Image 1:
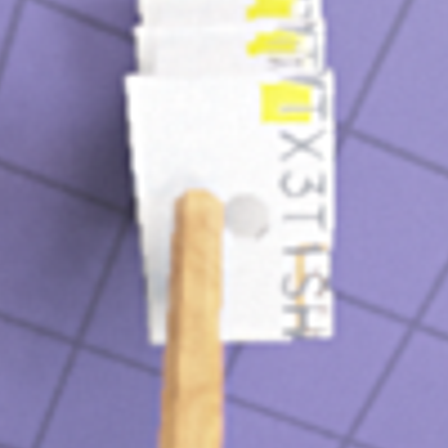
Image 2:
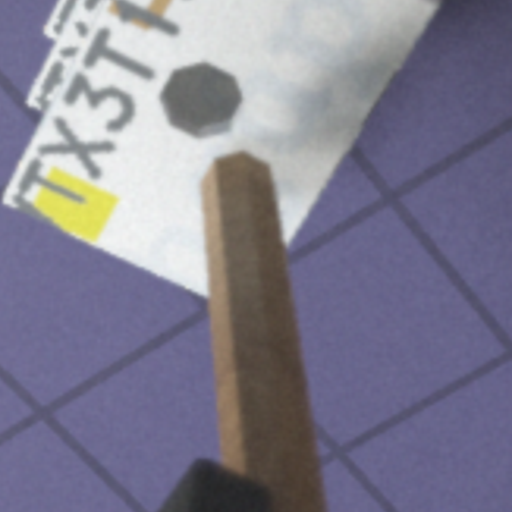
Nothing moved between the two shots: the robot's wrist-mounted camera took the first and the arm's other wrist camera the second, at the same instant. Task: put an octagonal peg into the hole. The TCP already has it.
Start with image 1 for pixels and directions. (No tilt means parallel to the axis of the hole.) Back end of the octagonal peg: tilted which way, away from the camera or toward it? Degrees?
Away from the camera, 9°

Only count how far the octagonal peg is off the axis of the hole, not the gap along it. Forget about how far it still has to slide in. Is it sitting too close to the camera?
Yes

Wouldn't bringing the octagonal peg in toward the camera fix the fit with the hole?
No

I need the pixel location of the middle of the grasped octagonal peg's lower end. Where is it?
[198, 209]

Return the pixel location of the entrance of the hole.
[244, 219]

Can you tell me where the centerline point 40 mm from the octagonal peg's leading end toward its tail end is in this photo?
[192, 387]

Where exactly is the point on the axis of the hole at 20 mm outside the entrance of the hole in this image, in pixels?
[246, 280]

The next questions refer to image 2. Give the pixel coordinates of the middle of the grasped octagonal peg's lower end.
[238, 187]

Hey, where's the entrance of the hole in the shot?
[202, 100]

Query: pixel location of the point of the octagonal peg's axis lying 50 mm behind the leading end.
[266, 417]

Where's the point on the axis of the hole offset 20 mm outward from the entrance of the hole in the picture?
[190, 199]

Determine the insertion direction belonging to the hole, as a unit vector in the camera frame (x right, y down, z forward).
[0.00, -0.65, 0.76]

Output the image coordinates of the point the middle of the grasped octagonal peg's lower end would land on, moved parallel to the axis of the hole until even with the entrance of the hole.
[240, 161]

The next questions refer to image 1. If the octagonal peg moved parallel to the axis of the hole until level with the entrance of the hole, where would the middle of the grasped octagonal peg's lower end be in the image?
[199, 194]
